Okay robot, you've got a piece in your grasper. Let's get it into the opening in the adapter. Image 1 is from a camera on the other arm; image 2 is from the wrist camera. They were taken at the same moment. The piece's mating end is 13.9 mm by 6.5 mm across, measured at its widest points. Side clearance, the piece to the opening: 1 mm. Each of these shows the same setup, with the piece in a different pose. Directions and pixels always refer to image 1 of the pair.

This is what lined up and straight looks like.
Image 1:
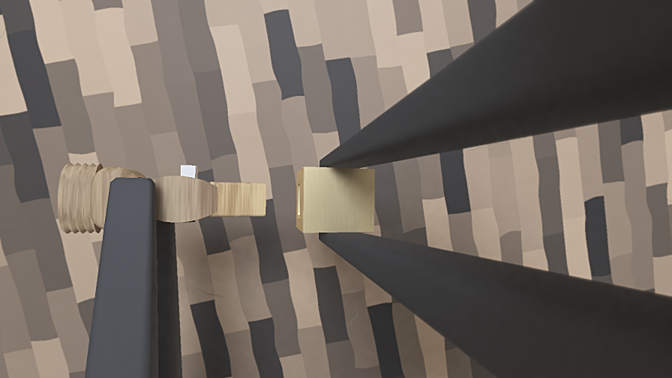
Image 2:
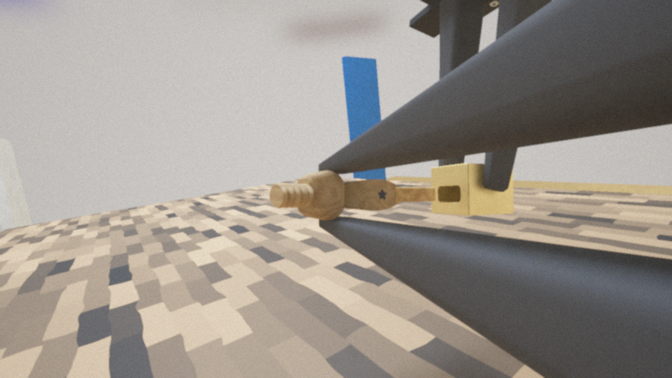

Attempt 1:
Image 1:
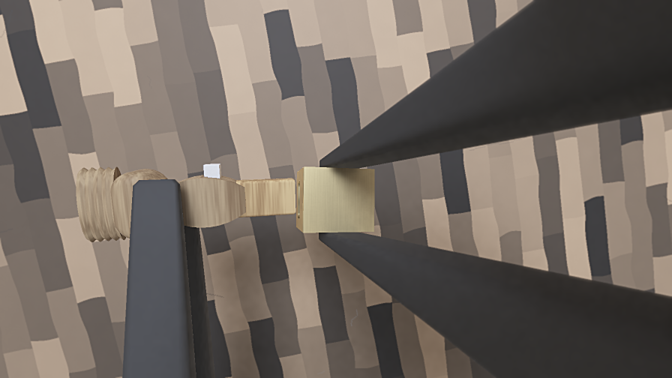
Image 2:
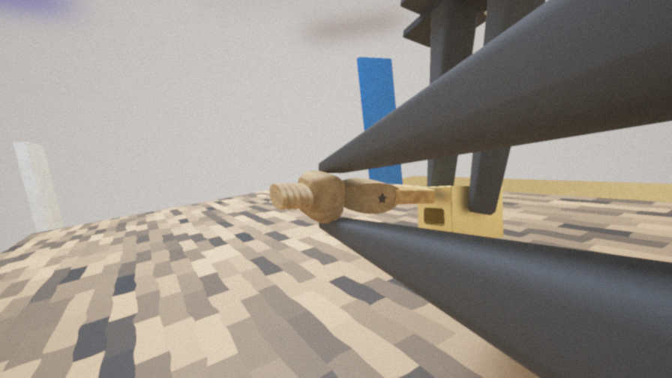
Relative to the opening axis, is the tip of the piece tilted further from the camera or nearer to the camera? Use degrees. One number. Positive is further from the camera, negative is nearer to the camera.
0

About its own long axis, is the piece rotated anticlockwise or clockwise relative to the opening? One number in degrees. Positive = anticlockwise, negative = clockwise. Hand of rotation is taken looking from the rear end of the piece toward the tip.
-10
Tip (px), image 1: (294, 195)
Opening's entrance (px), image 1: (298, 200)
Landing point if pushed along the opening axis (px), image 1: (301, 196)

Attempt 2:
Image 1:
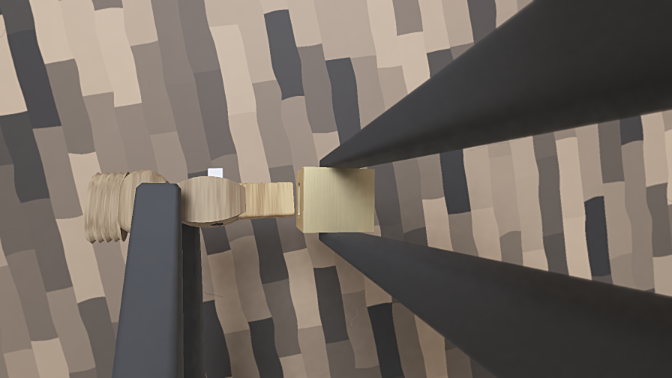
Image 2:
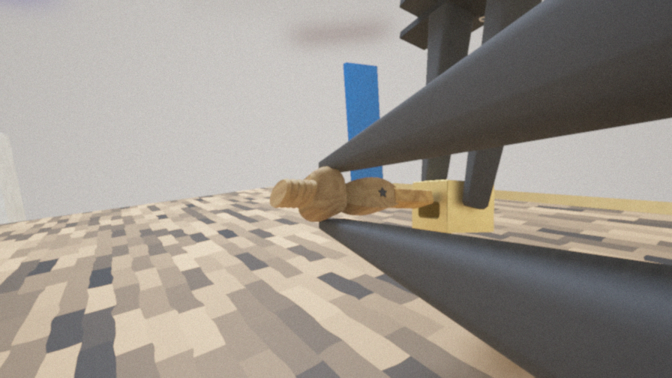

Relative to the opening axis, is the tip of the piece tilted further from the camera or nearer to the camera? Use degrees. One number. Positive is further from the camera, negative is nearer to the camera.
1

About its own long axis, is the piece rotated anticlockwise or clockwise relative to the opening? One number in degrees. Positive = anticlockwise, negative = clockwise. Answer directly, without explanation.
14
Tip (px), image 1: (292, 199)
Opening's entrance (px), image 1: (298, 200)
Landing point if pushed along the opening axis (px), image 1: (300, 199)

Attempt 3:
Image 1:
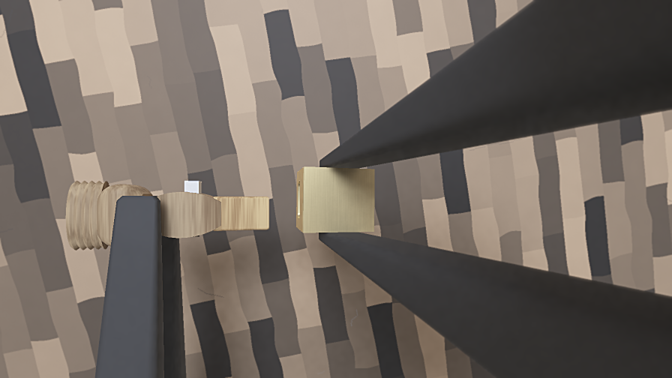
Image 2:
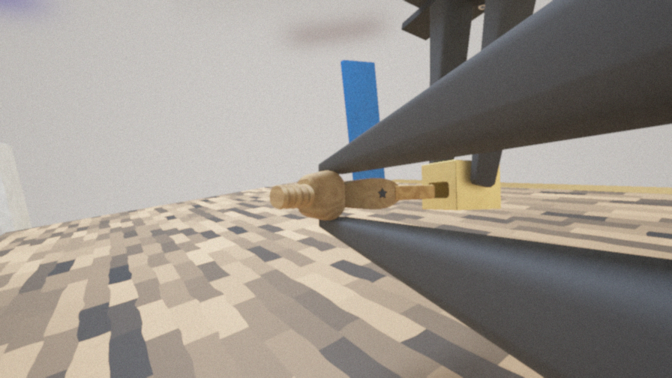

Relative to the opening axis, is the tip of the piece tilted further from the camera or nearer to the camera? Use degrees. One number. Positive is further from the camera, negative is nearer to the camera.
-1

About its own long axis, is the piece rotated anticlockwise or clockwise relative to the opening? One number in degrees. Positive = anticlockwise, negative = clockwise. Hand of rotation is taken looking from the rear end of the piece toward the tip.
-1
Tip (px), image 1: (268, 212)
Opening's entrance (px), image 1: (298, 200)
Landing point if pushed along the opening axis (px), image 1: (298, 212)

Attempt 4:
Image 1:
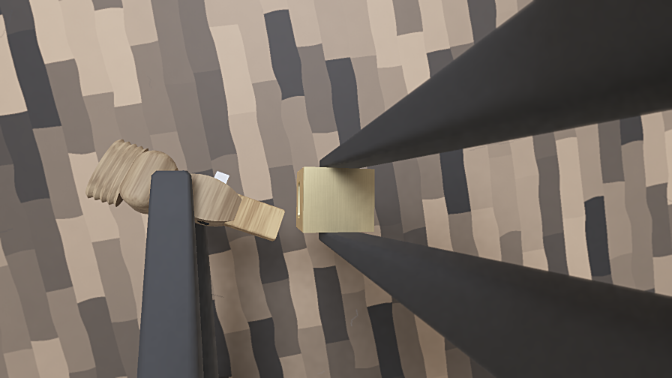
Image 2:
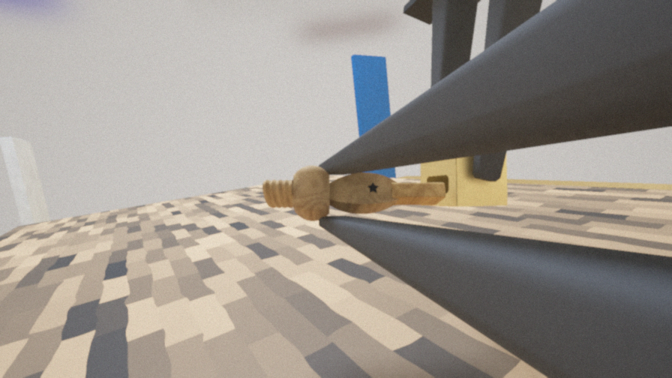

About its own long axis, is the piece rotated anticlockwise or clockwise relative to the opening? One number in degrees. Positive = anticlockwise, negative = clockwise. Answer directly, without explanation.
16
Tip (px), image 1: (279, 225)
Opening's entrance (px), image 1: (298, 200)
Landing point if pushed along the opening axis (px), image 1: (297, 225)

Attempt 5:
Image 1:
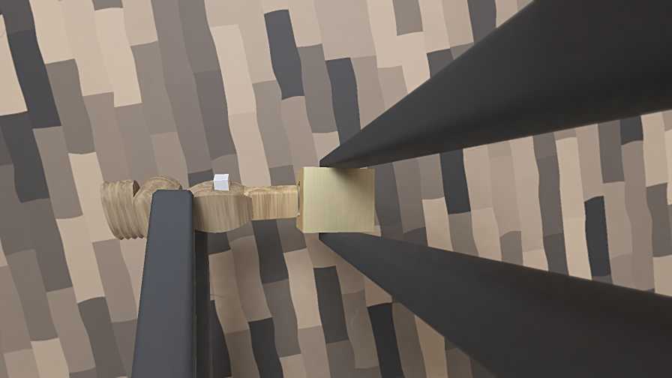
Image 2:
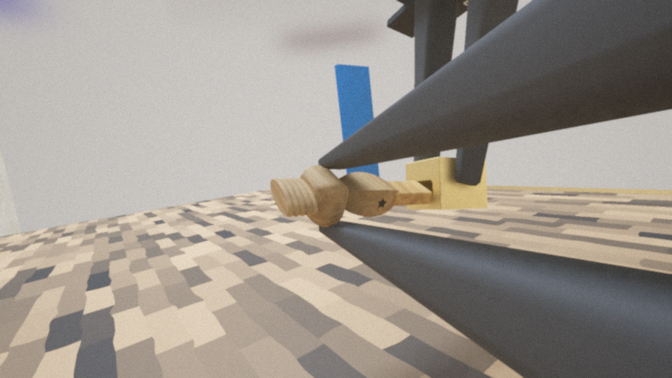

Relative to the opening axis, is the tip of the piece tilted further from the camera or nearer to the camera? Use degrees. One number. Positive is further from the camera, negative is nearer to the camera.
-1

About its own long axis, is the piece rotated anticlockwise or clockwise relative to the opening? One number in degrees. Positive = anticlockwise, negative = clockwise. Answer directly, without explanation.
-30
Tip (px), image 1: (297, 201)
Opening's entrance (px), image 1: (298, 200)
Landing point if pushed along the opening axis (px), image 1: (298, 201)
